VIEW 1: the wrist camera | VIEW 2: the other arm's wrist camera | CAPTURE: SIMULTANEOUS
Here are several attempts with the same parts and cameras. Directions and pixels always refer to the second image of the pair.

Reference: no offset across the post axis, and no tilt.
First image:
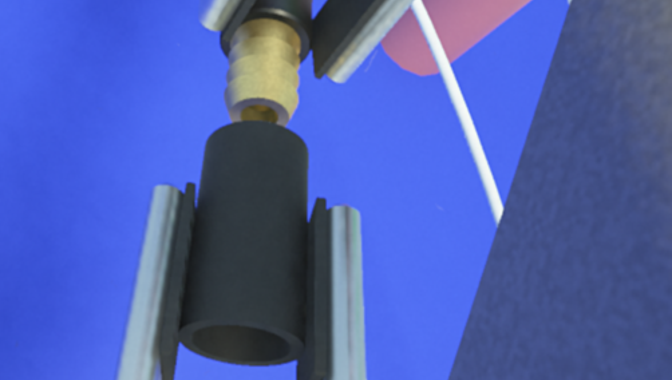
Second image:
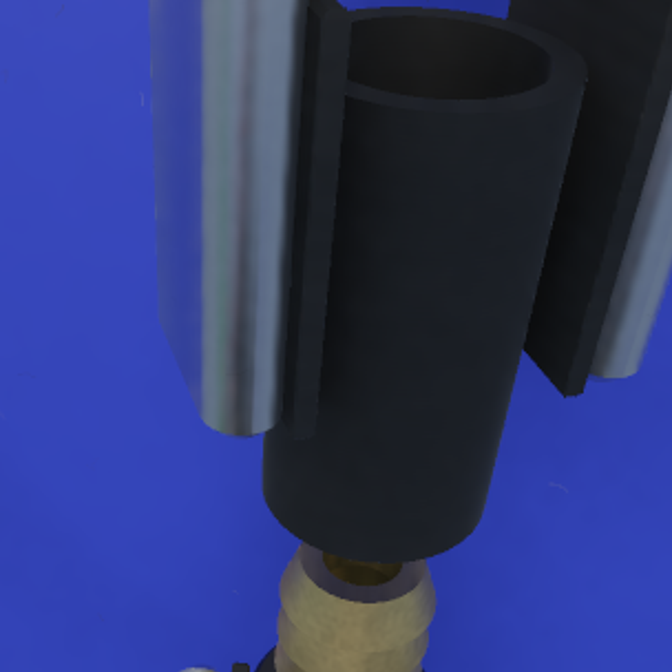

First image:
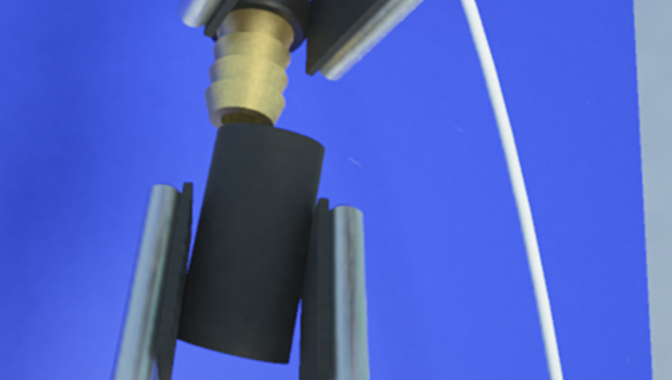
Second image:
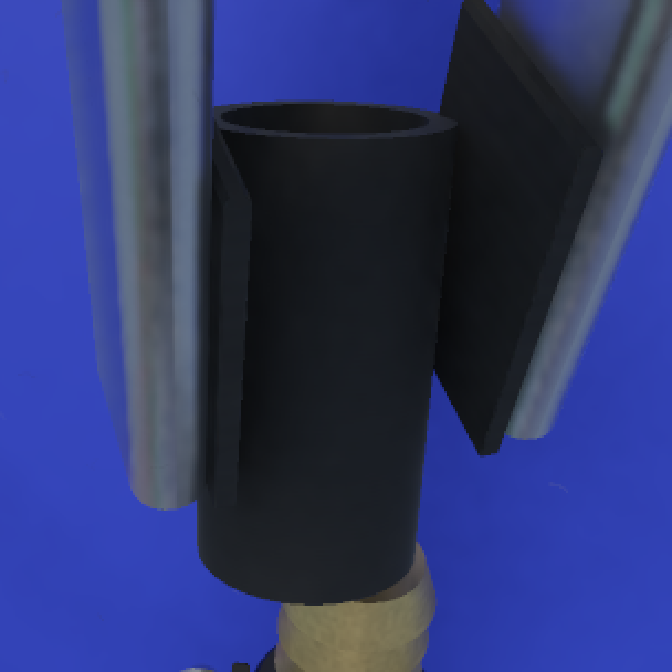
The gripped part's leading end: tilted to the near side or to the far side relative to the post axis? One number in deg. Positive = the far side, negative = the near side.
-14
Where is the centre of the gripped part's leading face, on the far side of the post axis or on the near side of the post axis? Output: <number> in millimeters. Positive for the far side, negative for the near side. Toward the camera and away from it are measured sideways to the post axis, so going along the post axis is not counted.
-2.4
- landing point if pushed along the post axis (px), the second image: (304, 567)
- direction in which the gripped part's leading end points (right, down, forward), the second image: [-0.01, 0.88, 0.48]
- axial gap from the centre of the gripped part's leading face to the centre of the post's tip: 2.6 mm
